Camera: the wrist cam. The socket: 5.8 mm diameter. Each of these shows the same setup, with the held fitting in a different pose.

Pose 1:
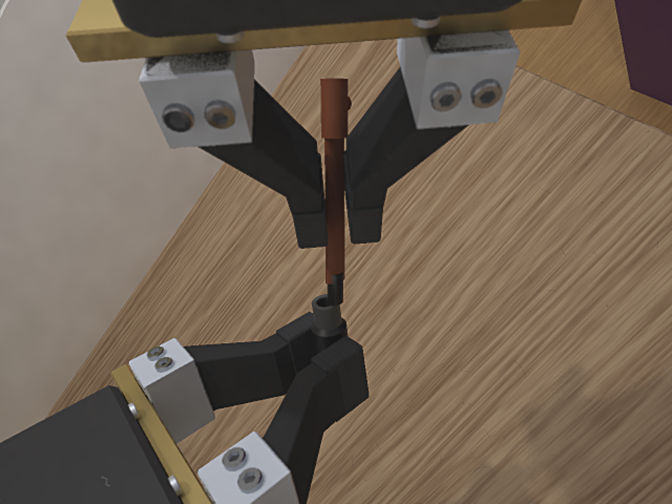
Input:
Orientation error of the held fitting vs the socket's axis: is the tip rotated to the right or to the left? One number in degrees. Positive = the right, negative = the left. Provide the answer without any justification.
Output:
-6.5
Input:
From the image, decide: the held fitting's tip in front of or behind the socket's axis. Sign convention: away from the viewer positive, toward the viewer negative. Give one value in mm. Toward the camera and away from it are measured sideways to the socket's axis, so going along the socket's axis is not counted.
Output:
-3.2
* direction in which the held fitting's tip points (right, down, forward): [0.00, 0.95, 0.31]
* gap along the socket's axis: 1.5 mm

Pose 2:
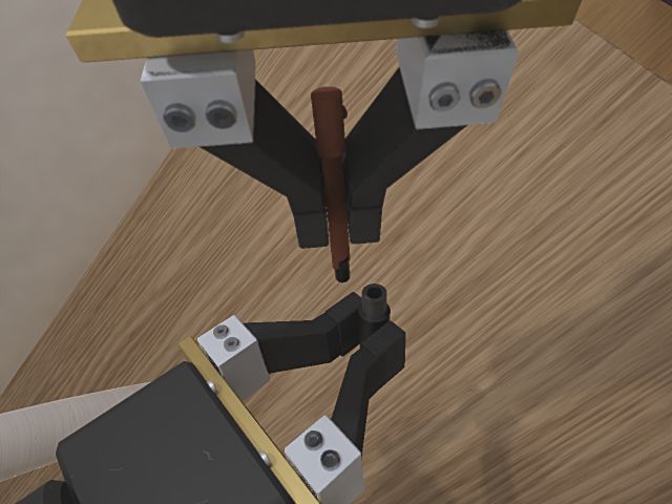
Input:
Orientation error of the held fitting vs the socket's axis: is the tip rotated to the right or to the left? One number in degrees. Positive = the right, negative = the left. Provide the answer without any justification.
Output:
0.8
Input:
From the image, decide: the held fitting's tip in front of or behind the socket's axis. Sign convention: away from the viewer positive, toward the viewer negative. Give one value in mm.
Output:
-3.1
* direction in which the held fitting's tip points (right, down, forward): [0.07, 0.70, 0.71]
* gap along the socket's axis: 11.4 mm

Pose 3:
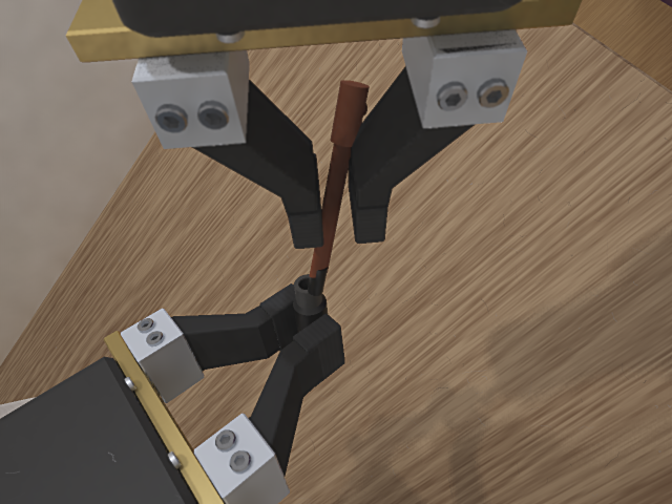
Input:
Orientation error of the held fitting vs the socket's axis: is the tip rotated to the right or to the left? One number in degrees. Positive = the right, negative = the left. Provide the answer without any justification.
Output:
-14.6
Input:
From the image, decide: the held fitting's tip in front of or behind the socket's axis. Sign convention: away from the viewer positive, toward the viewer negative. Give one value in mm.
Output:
-6.4
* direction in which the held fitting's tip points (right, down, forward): [-0.18, 0.85, 0.50]
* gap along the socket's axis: 1.9 mm

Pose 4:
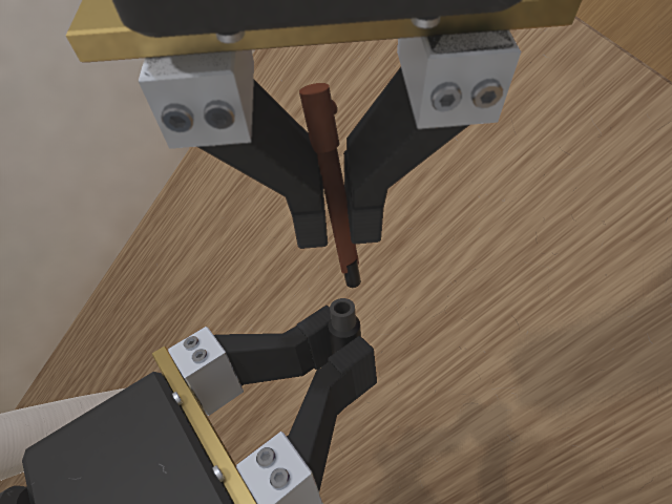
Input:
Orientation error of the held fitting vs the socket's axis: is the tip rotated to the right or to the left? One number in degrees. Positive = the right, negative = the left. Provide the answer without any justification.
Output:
4.8
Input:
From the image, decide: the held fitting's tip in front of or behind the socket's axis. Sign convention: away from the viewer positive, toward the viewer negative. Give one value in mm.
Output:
-1.6
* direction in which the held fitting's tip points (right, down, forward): [0.17, 0.77, 0.62]
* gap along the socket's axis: 13.7 mm

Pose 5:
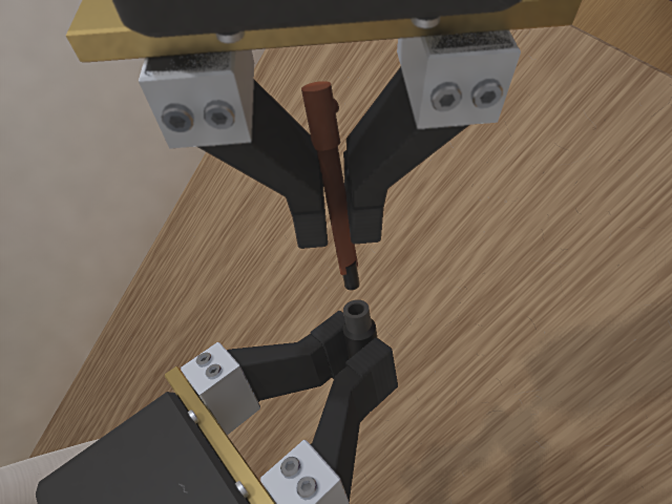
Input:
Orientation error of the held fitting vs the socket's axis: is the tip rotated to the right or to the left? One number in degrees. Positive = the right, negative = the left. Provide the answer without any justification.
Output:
0.2
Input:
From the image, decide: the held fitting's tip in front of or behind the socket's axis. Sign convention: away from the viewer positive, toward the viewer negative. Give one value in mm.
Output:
-0.1
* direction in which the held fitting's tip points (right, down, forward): [0.15, 0.79, 0.59]
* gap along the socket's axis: 11.5 mm

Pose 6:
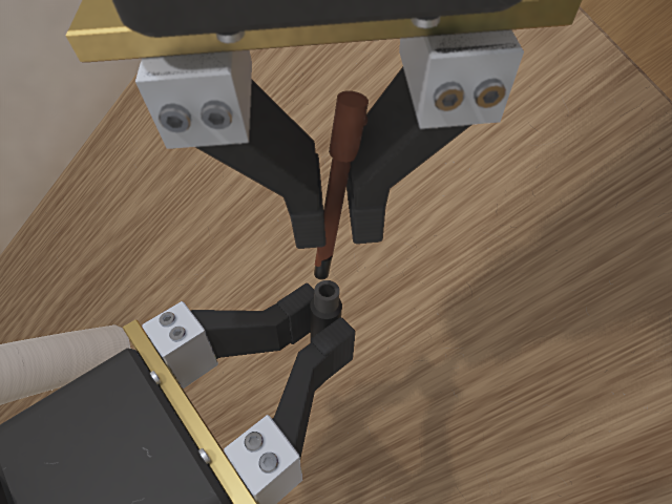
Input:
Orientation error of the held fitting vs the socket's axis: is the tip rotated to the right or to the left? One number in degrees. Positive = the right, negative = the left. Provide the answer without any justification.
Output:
-5.4
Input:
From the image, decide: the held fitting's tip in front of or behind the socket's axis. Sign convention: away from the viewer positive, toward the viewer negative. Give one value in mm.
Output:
0.4
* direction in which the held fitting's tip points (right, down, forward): [-0.14, 0.66, 0.74]
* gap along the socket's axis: 8.9 mm

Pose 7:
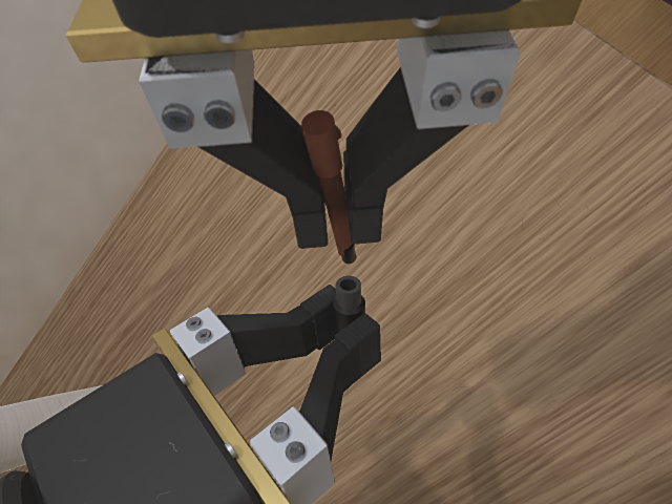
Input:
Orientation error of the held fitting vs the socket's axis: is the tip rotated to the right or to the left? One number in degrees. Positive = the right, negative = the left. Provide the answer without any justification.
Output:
4.9
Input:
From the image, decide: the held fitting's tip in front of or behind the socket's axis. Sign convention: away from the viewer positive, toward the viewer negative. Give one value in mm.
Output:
4.4
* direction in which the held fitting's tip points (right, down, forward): [0.13, 0.47, 0.87]
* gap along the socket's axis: 9.3 mm

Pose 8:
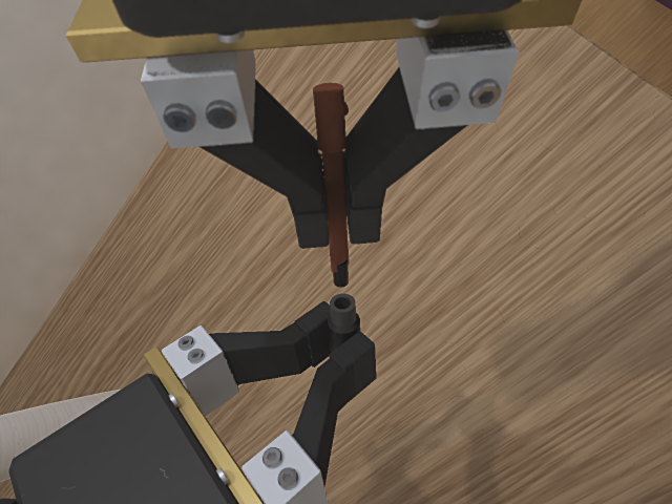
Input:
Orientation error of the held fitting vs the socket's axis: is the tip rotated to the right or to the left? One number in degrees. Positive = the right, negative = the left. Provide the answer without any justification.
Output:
0.0
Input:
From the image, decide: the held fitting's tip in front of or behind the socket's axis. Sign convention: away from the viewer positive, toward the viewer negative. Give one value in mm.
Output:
0.0
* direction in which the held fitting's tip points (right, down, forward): [0.05, 0.76, 0.65]
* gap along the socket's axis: 10.6 mm
